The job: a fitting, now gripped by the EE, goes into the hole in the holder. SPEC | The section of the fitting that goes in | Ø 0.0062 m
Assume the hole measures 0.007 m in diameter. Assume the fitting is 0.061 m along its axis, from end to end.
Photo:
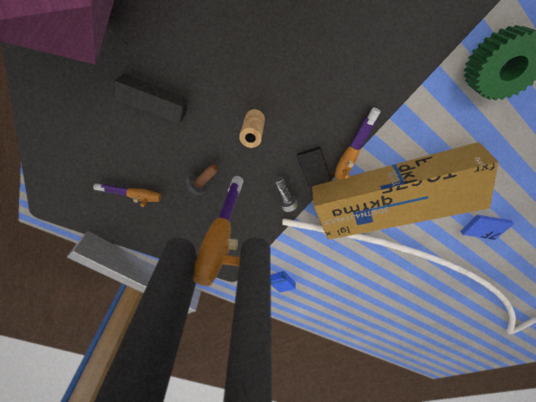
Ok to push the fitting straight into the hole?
No. Tilt the fitting's tail end 4° to the right and 4° toward the viewer, pivoting on its tip. Move the fitting 1.3 mm to the right and 0.7 mm toward the viewer. Then push it straight in.
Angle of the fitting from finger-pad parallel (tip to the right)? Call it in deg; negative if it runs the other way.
+9
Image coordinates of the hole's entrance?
[250, 138]
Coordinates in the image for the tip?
[237, 180]
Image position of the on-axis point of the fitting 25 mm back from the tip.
[226, 213]
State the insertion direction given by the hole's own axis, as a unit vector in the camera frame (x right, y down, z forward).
[0.07, -0.69, 0.72]
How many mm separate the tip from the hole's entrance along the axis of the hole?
44.6 mm
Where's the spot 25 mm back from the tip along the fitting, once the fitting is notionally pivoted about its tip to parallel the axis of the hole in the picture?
[229, 212]
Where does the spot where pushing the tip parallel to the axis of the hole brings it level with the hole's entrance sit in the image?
[248, 138]
